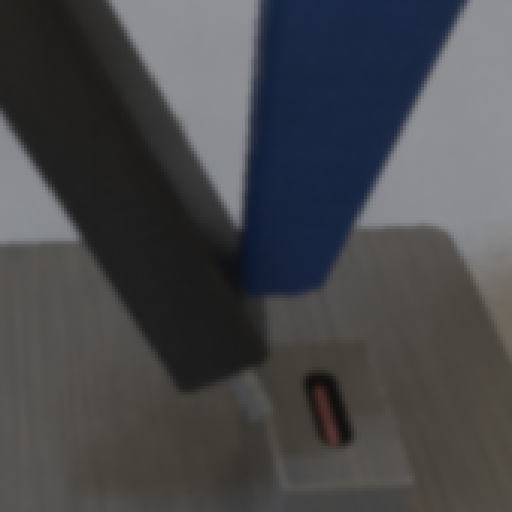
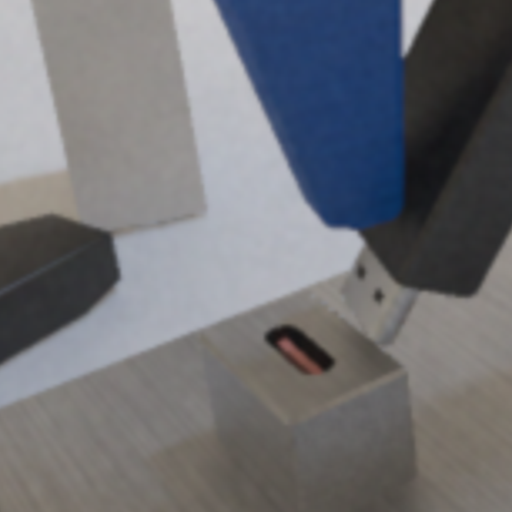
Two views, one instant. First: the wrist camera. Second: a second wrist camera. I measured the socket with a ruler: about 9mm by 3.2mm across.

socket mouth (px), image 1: (327, 408)
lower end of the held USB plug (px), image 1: (260, 392)
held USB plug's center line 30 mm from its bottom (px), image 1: (90, 109)
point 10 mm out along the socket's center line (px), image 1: (343, 324)
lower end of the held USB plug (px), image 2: (365, 318)
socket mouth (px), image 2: (299, 349)
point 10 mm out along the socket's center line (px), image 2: (283, 243)
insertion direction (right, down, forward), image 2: [0.06, 0.91, 0.41]
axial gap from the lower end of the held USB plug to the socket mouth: 1 mm
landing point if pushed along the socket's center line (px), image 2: (366, 329)
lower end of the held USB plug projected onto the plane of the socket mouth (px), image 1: (259, 401)

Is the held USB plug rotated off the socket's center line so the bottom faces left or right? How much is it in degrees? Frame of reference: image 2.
left, 31°

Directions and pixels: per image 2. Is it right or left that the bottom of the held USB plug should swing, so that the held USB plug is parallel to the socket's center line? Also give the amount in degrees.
right, 31°

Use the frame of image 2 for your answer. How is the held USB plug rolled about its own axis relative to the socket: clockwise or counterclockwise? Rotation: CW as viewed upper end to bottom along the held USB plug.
clockwise

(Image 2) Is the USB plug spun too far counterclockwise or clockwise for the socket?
Clockwise

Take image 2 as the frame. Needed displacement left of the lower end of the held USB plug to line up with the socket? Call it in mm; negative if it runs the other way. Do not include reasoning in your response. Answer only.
+6

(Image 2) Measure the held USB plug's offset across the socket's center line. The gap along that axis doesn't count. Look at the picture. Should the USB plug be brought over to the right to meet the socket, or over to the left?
left

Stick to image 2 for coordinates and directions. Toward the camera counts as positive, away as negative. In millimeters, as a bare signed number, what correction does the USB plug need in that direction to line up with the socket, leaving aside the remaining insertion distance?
1

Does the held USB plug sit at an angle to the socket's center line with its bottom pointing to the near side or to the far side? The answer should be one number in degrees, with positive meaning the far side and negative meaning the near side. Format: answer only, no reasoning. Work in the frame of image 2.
-2

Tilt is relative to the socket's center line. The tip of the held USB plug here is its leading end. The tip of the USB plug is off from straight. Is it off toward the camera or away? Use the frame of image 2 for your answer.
toward
